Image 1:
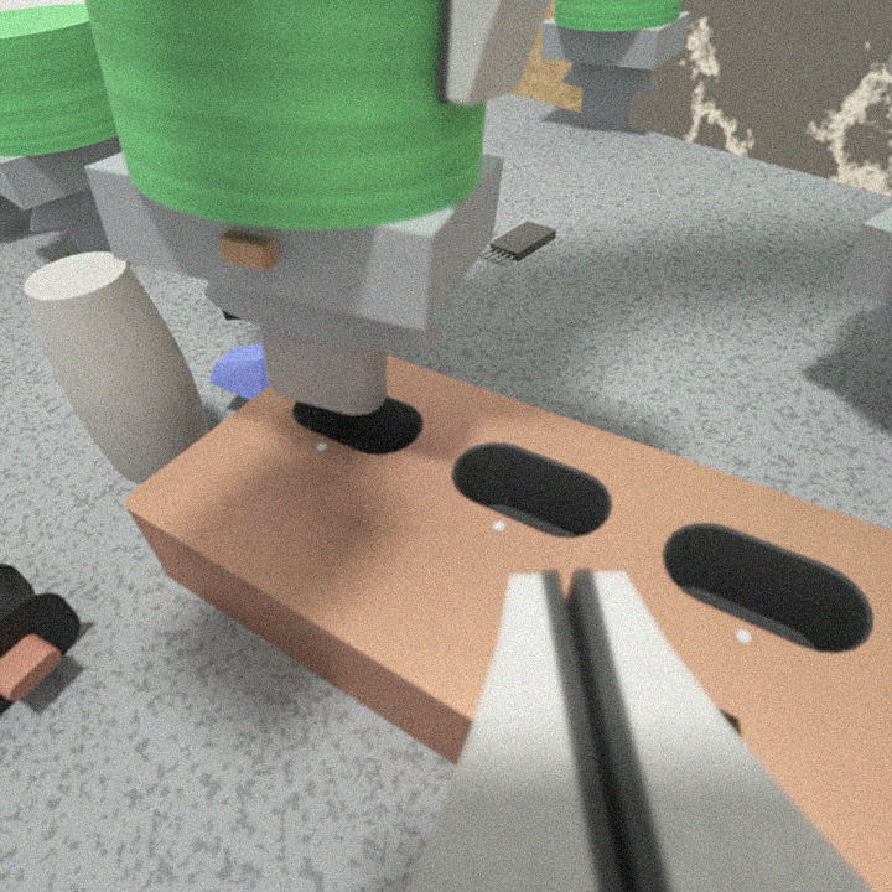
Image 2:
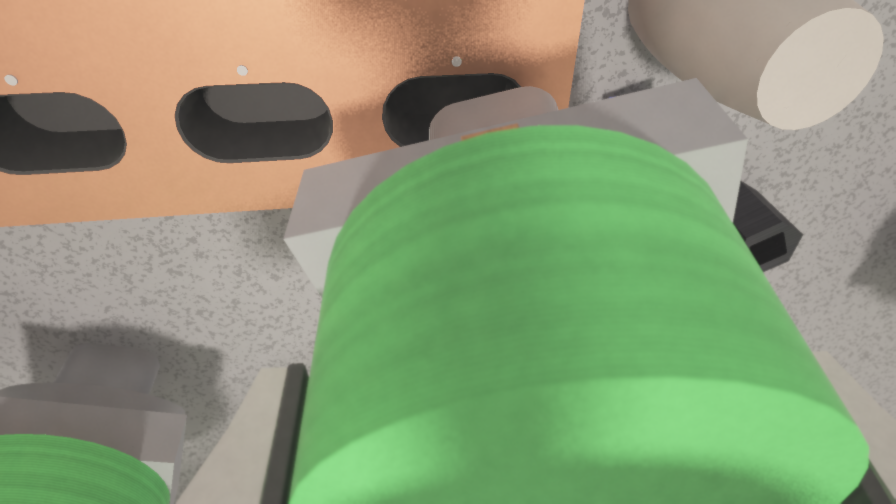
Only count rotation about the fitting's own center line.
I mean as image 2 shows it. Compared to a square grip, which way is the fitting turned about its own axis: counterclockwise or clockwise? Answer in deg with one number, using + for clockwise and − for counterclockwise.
-14.2
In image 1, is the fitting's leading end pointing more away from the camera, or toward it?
away
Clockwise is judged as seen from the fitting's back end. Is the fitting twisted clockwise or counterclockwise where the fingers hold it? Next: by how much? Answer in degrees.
counterclockwise, 14.2°
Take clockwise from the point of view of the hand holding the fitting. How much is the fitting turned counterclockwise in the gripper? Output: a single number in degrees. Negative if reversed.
14.2
